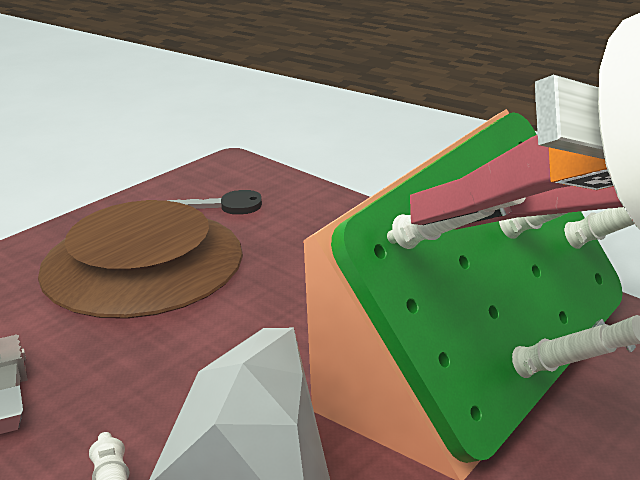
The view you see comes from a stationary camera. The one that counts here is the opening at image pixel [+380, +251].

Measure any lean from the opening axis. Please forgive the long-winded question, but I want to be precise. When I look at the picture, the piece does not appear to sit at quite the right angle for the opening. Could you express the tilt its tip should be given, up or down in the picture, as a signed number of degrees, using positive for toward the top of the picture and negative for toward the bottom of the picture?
-3°
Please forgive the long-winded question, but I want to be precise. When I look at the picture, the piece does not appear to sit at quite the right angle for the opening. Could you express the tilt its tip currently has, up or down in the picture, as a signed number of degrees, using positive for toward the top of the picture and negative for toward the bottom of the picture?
+3°
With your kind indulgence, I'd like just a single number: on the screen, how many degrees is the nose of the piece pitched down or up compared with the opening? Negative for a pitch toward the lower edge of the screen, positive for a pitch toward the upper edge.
+3°
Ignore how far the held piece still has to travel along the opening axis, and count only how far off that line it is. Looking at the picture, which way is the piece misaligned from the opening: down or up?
Up
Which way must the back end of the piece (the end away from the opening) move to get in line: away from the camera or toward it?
Away from the camera
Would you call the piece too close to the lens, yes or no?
No
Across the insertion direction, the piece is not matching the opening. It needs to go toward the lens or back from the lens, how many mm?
Toward the lens, 7.8 mm.
